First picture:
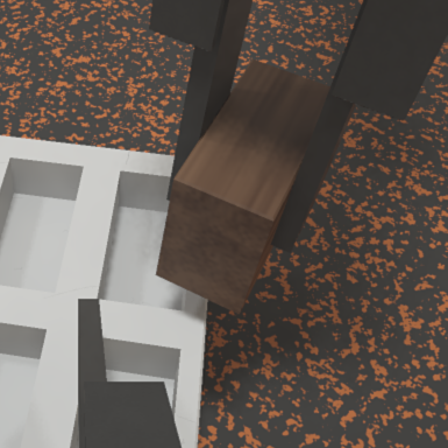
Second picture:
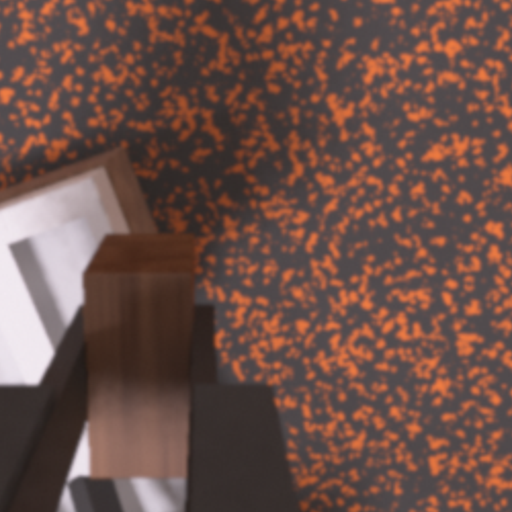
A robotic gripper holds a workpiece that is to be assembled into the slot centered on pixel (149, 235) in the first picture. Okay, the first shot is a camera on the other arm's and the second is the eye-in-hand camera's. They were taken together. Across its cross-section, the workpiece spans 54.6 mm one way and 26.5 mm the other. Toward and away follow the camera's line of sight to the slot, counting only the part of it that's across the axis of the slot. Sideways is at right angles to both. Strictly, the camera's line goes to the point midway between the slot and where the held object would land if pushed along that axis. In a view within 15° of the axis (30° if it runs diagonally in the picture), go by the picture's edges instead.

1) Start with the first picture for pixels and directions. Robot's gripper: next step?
Twist the workpiece 19.8° counterclockwise, as seen from its rear end. Move the workpiece 25.5 mm left and 5.2 mm away from the camera. Then push it straight in.
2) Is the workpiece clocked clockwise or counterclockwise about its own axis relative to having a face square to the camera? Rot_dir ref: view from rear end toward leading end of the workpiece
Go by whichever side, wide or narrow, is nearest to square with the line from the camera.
clockwise
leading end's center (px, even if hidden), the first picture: (231, 231)
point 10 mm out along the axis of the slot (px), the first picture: (151, 216)
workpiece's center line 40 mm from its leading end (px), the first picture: (259, 139)
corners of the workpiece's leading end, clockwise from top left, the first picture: (226, 162), (298, 191), (237, 313), (157, 275)
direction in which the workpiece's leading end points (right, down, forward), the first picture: [-0.02, 0.63, 0.78]
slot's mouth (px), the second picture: (78, 307)
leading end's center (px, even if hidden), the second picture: (151, 319)
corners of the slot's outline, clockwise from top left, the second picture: (6, 244), (85, 216), (147, 369), (71, 393)
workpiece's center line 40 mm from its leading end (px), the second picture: (140, 374)
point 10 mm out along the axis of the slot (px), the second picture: (71, 318)
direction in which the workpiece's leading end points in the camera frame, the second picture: [0.00, -0.22, 0.98]
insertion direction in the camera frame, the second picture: [0.03, -0.23, 0.97]
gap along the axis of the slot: 15.9 mm
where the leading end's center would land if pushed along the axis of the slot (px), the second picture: (156, 302)
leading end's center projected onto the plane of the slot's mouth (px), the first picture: (224, 261)
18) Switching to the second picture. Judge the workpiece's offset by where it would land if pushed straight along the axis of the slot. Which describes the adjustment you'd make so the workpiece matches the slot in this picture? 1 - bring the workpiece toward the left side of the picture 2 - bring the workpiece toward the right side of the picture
1
